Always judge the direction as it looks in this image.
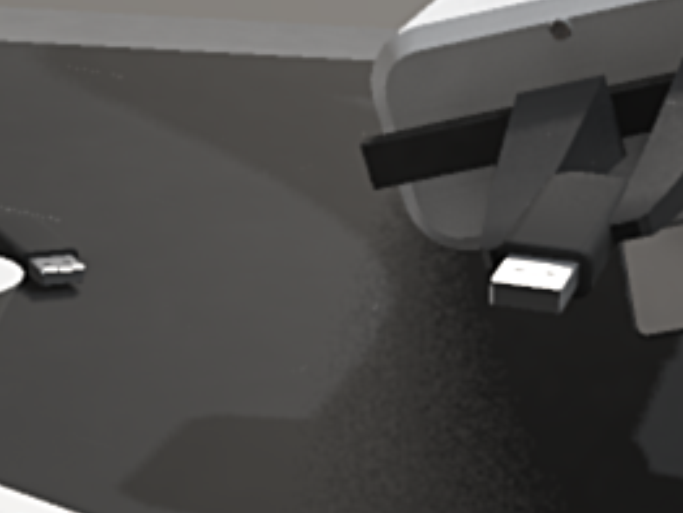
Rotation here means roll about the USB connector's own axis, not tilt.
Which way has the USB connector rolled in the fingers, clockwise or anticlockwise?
Clockwise
